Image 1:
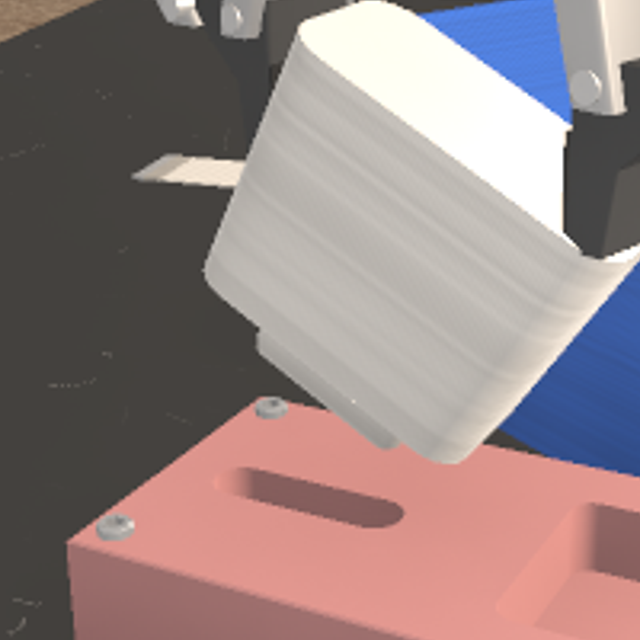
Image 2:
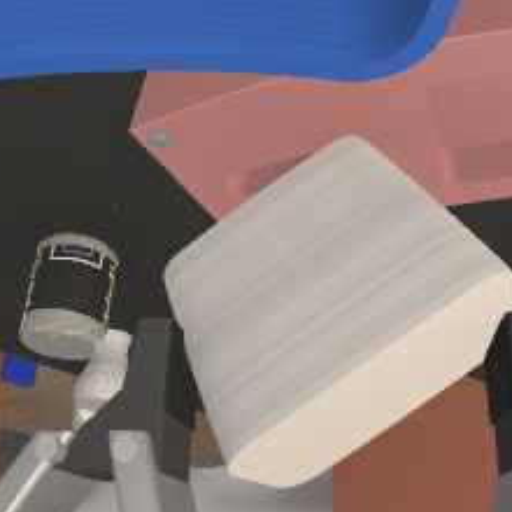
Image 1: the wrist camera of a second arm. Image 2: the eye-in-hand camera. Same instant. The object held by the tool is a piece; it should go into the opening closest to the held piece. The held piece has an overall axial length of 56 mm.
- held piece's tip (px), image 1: [325, 394]
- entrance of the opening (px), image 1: [306, 496]
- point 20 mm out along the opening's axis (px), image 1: [303, 384]
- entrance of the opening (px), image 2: [281, 174]
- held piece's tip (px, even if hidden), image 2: [259, 201]
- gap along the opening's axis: 14.5 mm
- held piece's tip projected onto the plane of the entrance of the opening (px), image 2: [264, 154]
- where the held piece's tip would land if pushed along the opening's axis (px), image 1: [327, 473]
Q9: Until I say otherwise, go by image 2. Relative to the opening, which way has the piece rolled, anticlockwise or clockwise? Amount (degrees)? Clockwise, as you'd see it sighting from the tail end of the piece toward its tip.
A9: 0°
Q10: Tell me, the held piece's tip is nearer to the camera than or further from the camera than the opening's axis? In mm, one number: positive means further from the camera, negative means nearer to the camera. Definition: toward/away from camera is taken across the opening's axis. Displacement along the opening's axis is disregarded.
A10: -7.4
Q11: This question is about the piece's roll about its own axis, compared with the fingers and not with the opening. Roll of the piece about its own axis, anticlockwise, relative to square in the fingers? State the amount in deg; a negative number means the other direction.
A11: 20
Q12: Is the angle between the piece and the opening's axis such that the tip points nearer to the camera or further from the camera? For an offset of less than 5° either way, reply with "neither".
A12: further
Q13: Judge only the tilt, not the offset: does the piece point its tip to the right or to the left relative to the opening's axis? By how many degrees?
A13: left, 26°
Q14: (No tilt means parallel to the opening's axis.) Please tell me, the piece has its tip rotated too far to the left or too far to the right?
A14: Too far to the left.
